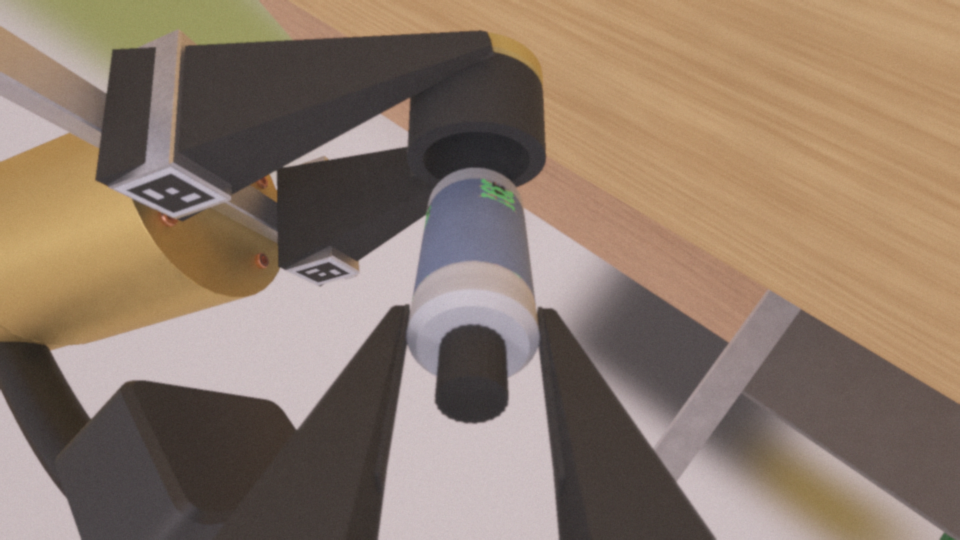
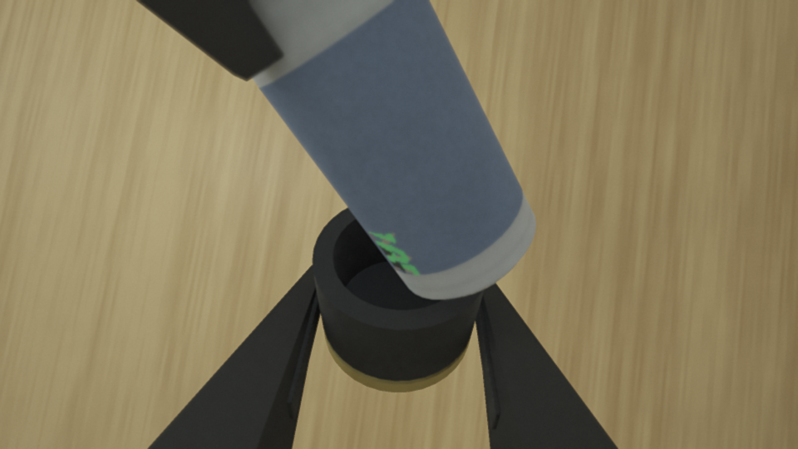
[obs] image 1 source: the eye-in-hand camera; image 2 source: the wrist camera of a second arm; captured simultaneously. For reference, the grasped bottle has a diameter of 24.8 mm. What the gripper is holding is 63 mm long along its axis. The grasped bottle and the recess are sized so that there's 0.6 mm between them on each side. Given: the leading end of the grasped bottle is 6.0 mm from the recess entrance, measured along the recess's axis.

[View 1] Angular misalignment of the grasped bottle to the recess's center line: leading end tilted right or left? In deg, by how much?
0°

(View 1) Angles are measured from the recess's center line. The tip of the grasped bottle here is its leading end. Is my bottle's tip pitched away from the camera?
Yes.

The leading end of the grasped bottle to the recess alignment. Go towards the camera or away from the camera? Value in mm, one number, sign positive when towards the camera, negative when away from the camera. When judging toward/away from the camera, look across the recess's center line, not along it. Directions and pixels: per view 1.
12.9

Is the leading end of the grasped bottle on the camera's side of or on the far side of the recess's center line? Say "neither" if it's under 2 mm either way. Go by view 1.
Far side
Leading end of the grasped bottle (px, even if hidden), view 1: [475, 207]
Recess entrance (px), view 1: [476, 162]
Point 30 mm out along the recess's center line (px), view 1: [476, 280]
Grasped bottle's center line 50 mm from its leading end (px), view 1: [472, 343]
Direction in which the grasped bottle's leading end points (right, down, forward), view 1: [0.00, -0.60, 0.80]
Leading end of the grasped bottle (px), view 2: [470, 251]
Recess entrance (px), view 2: [400, 252]
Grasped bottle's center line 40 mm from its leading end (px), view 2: [340, 40]
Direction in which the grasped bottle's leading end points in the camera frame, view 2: [0.51, 0.73, 0.46]
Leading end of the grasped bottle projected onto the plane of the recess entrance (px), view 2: [465, 273]
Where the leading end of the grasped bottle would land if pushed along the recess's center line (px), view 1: [475, 187]
